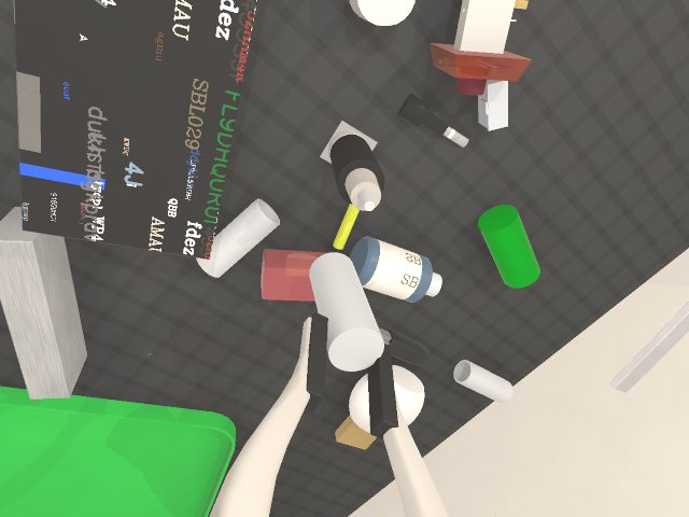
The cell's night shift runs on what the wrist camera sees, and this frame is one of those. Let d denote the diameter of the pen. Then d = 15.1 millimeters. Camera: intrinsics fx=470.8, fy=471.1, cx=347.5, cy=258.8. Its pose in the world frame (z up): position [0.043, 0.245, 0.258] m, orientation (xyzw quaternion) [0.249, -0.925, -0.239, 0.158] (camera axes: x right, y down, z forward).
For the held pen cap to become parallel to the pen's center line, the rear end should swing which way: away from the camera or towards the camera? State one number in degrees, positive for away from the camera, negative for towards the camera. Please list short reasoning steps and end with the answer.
Leading end at (331, 271)
50 mm back along its center line: (356, 350)
If it were straight, that would be at (342, 347)
The difference has a component of 5.9 px away from the camera
At about 2.3 px/mm, that's 5.9 / 2.3 = 2.6 mm
Its rear end leans asin(2.6 / 50) = 3° that way, so its leading end points towards the camera
Final answer: -3
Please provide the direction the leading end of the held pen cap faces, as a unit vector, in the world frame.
[0.01, 0.02, -1.00]
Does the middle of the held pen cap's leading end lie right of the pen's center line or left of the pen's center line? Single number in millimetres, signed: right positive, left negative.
-22.1
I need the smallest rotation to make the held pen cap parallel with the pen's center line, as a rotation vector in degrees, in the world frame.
[-1, 6, 0]
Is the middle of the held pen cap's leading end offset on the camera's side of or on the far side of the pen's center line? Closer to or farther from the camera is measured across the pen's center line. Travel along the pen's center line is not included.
far side
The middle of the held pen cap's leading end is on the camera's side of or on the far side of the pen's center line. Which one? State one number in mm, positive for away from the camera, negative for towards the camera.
21.7
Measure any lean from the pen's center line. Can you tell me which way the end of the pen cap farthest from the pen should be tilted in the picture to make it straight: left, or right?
Left
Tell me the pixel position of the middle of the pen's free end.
(369, 206)
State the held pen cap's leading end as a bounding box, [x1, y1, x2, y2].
[309, 252, 353, 290]
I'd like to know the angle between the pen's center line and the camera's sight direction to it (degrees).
24 degrees
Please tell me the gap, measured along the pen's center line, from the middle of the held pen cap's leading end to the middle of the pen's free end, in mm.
8.4 mm
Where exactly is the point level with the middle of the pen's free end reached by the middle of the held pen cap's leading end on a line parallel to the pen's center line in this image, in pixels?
(330, 261)
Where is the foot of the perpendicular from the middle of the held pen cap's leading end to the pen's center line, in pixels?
(372, 214)
